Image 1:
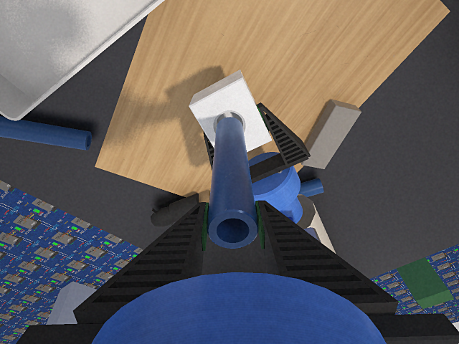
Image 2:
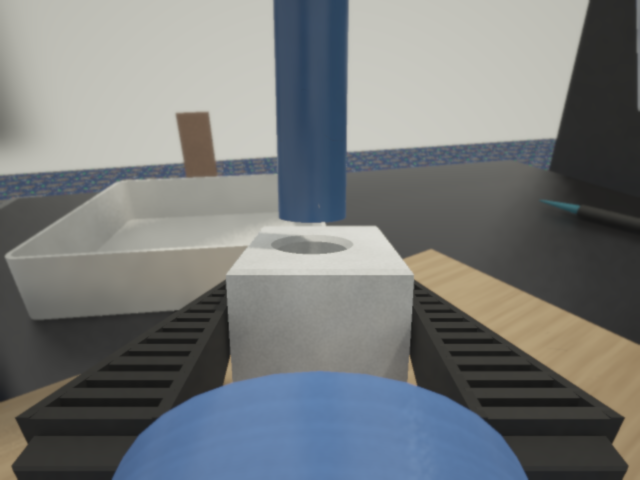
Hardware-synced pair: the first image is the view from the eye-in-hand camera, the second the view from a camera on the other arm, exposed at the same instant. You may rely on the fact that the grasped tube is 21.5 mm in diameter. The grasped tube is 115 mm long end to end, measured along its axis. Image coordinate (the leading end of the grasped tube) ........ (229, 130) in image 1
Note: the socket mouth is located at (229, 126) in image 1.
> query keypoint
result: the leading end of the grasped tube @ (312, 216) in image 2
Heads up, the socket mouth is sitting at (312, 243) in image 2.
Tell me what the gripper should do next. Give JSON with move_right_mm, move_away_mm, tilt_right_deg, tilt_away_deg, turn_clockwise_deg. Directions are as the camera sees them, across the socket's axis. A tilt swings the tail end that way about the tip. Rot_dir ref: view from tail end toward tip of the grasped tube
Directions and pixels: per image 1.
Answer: {"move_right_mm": 0.0, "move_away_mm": 0.0, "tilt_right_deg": 0, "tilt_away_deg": 0, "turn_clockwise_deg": 0}
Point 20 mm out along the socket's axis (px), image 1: (229, 135)
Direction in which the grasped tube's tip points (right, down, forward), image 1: [-0.01, -0.50, 0.87]
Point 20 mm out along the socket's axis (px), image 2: (311, 181)
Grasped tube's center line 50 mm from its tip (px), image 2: (311, 46)
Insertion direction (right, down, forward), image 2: [0.00, 0.97, 0.23]
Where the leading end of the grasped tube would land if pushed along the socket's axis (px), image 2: (312, 243)
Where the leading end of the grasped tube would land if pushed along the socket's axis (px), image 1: (229, 126)
